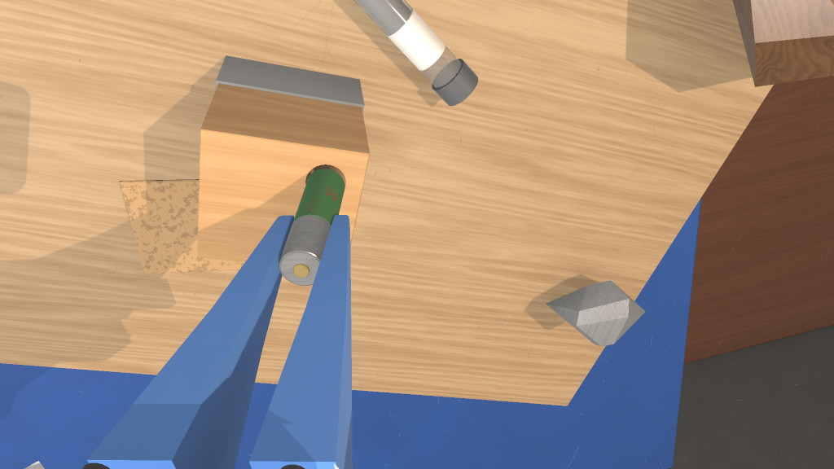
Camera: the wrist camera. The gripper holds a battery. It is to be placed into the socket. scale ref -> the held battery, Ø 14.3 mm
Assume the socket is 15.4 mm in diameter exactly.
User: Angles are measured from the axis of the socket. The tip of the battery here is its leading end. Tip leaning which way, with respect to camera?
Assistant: Toward the camera.

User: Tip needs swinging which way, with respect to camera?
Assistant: Away from the camera.

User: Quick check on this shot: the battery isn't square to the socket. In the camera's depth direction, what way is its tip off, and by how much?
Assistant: Toward the camera, 2°

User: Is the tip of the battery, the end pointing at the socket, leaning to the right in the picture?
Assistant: Yes

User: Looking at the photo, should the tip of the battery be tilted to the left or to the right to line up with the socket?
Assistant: To the left.
